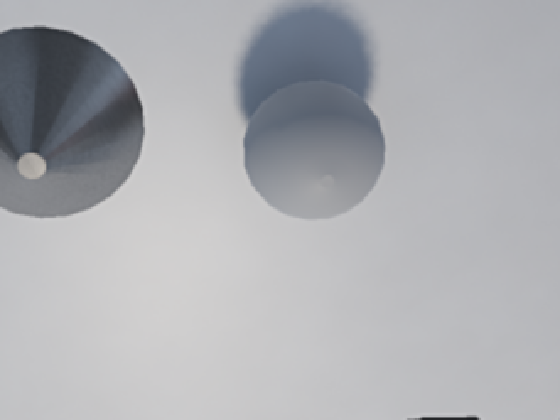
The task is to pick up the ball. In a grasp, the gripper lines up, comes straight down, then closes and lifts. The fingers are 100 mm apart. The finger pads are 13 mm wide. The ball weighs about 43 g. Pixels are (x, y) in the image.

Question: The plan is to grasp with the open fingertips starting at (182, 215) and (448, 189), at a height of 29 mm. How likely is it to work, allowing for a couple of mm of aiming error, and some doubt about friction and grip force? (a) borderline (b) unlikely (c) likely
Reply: a
